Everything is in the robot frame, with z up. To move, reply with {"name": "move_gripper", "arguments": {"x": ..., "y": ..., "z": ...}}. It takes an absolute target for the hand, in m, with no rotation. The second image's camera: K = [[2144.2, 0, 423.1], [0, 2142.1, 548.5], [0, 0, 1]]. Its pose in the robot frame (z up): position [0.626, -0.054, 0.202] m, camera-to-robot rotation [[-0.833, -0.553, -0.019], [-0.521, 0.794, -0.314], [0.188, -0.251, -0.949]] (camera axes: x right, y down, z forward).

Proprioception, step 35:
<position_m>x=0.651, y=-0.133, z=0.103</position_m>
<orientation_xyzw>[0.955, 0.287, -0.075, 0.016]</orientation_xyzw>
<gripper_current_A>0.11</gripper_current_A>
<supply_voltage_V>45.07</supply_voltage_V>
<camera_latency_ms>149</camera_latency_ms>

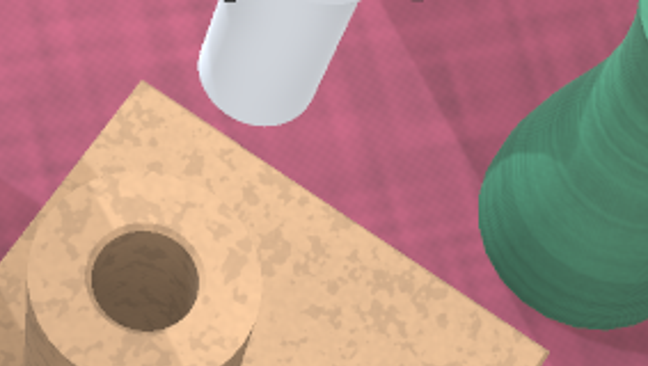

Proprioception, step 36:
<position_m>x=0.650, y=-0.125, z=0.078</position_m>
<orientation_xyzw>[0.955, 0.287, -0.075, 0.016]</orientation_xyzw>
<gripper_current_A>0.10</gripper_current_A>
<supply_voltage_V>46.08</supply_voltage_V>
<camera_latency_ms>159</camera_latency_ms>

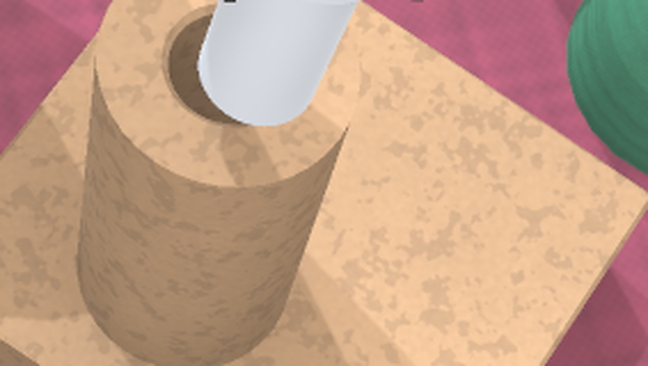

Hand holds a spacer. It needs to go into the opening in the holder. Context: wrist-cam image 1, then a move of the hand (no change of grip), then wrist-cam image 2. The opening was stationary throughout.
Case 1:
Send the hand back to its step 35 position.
{"name": "move_gripper", "arguments": {"x": 0.651, "y": -0.133, "z": 0.103}}

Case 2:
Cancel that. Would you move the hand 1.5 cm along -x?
{"name": "move_gripper", "arguments": {"x": 0.635, "y": -0.125, "z": 0.078}}

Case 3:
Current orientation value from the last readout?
[0.955, 0.287, -0.075, 0.016]
